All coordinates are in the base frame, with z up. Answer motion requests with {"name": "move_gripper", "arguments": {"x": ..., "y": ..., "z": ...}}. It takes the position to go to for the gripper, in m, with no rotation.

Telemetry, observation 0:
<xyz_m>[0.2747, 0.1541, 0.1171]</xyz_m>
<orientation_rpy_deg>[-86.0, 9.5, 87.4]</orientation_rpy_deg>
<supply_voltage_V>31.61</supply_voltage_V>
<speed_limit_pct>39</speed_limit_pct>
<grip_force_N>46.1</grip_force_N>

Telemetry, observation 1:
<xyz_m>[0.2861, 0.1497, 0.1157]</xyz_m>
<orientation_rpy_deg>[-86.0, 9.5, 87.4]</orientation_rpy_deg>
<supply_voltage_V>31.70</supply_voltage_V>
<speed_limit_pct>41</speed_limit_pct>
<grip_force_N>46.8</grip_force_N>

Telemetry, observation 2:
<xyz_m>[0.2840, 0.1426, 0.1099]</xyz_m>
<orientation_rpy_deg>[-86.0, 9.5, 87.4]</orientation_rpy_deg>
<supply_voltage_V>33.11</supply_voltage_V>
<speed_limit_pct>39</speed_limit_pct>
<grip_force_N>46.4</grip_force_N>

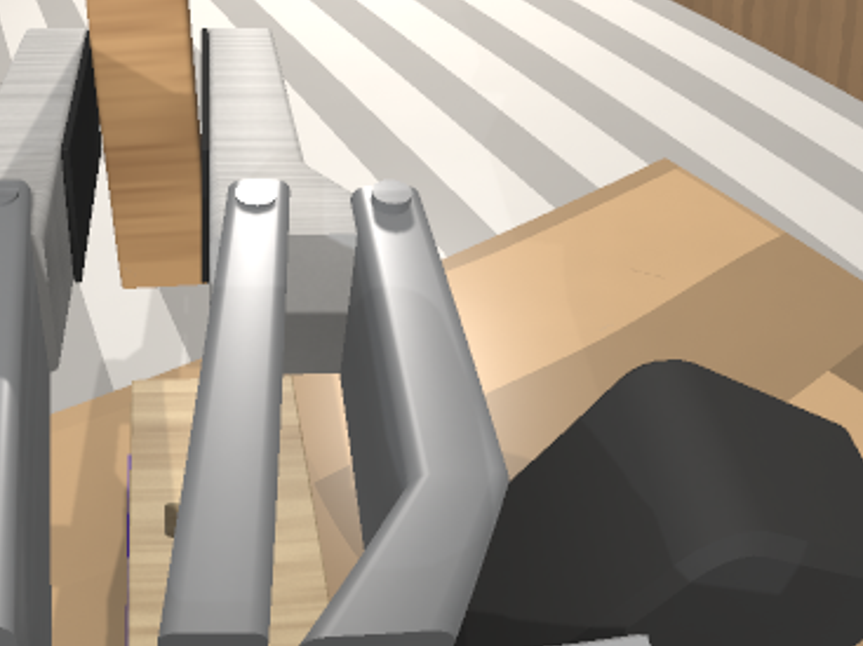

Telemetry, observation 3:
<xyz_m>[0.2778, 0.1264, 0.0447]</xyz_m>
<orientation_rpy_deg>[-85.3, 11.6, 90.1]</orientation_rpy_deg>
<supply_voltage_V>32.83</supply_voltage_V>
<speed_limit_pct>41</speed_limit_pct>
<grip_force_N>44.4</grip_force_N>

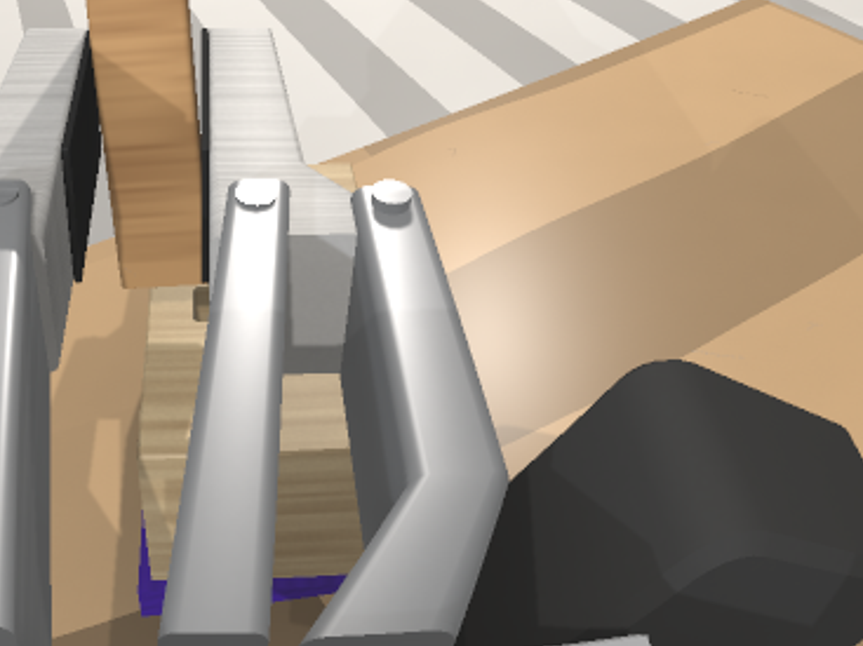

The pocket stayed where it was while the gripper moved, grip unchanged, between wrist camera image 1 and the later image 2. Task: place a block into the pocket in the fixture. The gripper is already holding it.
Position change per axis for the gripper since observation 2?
[-0.0062, -0.0162, -0.0652]

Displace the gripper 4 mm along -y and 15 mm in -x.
{"name": "move_gripper", "arguments": {"x": 0.2628, "y": 0.1224, "z": 0.0447}}
